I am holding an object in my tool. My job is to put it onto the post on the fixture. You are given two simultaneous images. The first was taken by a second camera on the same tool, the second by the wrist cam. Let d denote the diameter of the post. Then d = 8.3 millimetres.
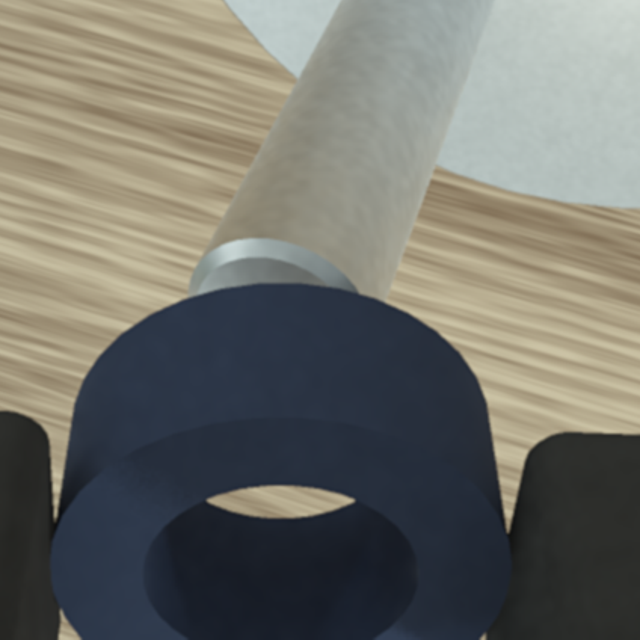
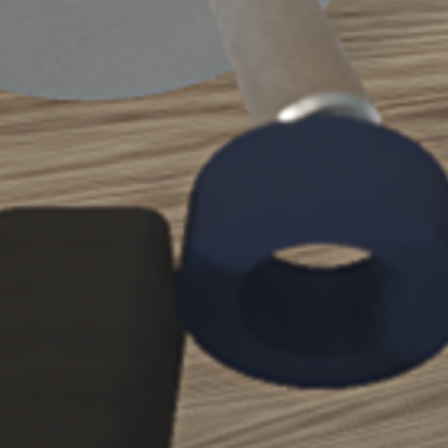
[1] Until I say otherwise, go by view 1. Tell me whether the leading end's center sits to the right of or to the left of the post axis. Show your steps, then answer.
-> Leading end at (280, 435), post at (274, 323)
Gap along the axis ≈ 6.0 mm
Pushed straight on, it lands at (320, 338)
Its miss has a component of 47.9 px to the right
Scale that way ≈ 23.3 px/mm
Offset = 47.9 / 23.3 = 2.1 mm
So: right
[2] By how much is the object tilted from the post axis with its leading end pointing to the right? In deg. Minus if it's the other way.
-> -16
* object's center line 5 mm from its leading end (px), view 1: (280, 535)
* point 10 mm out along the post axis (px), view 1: (198, 492)
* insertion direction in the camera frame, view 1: [0.28, -0.57, 0.77]
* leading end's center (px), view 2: (322, 212)
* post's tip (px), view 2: (326, 146)
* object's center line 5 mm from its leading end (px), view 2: (322, 276)
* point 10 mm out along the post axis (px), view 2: (375, 256)
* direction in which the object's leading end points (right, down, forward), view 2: [0.00, -0.61, 0.80]
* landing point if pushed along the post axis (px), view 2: (296, 149)
